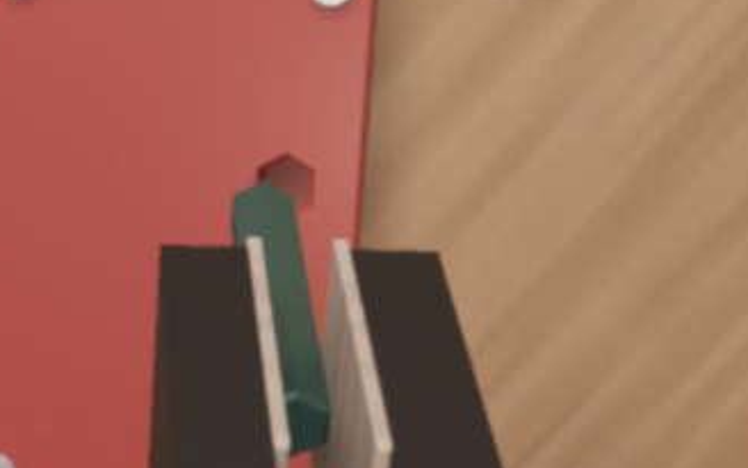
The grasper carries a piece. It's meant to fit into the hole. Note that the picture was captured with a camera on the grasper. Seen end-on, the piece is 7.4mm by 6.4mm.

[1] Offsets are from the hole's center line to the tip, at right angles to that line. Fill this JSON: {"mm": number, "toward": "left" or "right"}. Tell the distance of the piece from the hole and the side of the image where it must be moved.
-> {"mm": 2, "toward": "left"}

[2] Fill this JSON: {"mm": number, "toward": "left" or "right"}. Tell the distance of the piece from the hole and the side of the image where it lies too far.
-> {"mm": 2, "toward": "right"}

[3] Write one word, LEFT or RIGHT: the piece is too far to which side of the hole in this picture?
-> RIGHT

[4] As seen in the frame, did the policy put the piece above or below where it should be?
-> Below

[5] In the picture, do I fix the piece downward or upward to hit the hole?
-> Fix it upward in the picture.

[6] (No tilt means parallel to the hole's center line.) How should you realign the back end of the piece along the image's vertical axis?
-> Tilt it up

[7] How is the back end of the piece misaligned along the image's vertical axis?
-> Tilted down

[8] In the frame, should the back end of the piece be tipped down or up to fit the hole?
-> up

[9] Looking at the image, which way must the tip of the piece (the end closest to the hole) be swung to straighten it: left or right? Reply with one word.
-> right

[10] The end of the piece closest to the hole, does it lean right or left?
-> It leans left.
